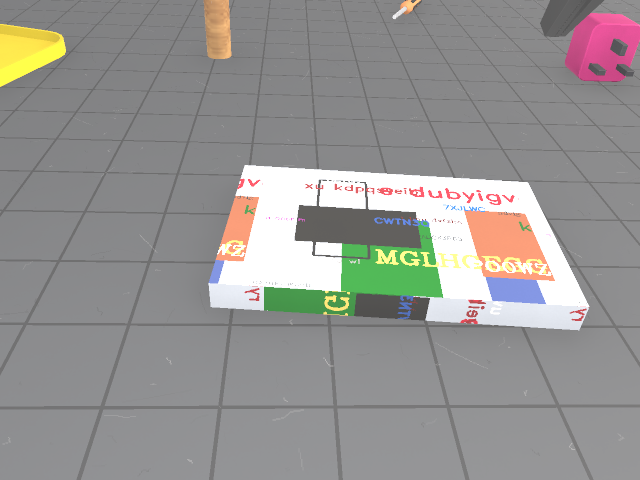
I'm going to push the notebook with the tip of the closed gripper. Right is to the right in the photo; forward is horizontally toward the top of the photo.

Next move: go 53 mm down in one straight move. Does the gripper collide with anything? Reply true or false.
false
